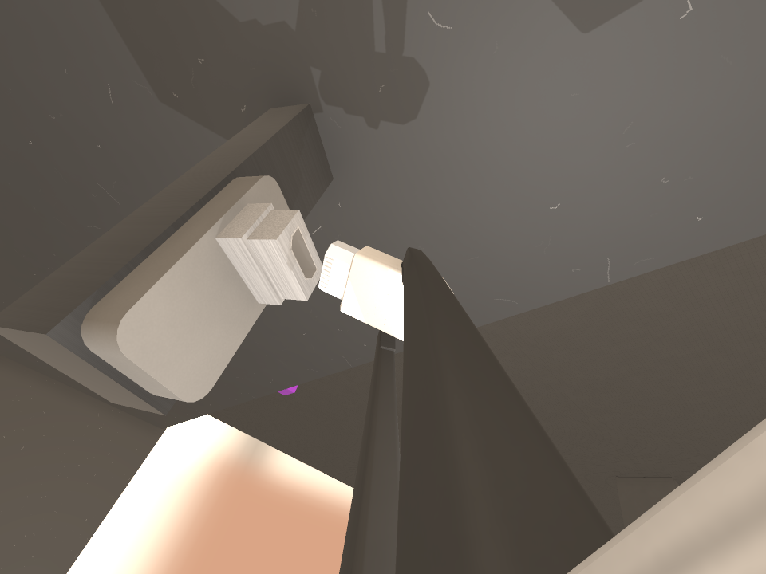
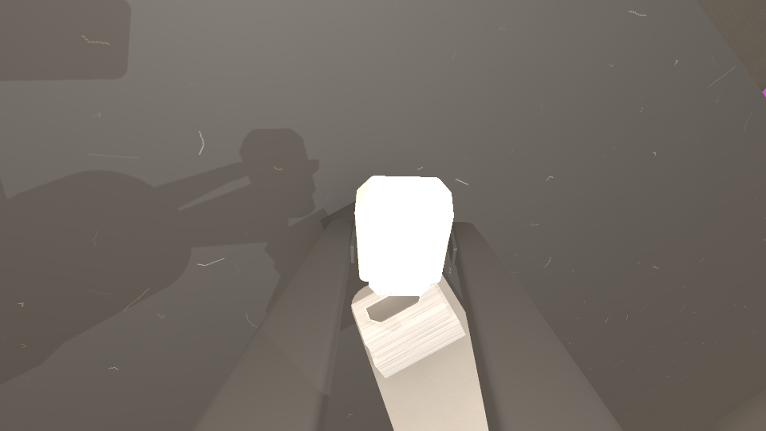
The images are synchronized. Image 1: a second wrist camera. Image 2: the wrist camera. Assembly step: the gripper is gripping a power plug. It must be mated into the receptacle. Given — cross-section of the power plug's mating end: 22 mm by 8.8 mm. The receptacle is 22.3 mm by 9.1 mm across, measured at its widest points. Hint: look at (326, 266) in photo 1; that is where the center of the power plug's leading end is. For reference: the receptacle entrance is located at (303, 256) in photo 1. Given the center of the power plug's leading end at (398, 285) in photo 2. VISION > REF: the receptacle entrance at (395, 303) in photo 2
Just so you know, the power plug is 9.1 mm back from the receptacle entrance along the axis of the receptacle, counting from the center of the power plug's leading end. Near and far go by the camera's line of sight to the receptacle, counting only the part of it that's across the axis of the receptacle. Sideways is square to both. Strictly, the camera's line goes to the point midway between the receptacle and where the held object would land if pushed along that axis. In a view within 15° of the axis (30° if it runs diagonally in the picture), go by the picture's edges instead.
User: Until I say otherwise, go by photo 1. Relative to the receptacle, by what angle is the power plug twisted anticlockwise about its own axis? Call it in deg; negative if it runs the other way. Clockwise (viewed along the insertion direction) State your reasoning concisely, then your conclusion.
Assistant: Across its tip, its midline runs from (321, 289) to (331, 242)
Matched to the receptacle, that would run from (327, 284) to (326, 247)
So it's rolled about 22° clockwise
Answer: -22
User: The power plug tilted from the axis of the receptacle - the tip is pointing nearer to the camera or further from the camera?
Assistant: nearer
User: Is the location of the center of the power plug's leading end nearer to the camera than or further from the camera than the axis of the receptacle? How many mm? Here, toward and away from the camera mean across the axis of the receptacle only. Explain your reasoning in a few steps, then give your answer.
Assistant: Photo 1: tip at (326, 266), receptacle at (303, 256)
Photo 2: tip at (398, 285), receptacle at (395, 303)
Let g be the gap along the axis, d the offset away from photo 1's camera, and s the offset downward in photo 1
s ≈ 3.8 mm
In photo 1 it looks 9.3 mm out along the axis: 0.85 g + 0.53 d - 0.01 s = 9.3
In photo 2 it looks 4.6 mm across the axis (right is positive): 0.76 d + 0.65 s = 4.6
Solving: g = 9.2 mm, d = 2.8 mm
Answer: 2.8 mm further
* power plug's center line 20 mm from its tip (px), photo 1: (370, 286)
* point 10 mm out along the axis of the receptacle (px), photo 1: (325, 257)
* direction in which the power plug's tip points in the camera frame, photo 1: [-0.90, -0.40, 0.20]
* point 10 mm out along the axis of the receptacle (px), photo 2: (386, 289)
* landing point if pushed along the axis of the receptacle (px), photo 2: (406, 298)
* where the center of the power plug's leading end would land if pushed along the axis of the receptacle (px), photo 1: (307, 266)
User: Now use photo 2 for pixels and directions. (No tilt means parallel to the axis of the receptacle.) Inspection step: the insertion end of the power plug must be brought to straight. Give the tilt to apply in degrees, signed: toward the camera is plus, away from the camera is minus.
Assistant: 13°
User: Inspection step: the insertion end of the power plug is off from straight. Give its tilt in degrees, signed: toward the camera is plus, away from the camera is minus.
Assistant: -13°
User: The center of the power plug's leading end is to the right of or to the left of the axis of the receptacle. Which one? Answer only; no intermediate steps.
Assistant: right
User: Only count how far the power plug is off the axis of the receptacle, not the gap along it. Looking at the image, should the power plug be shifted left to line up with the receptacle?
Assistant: Yes
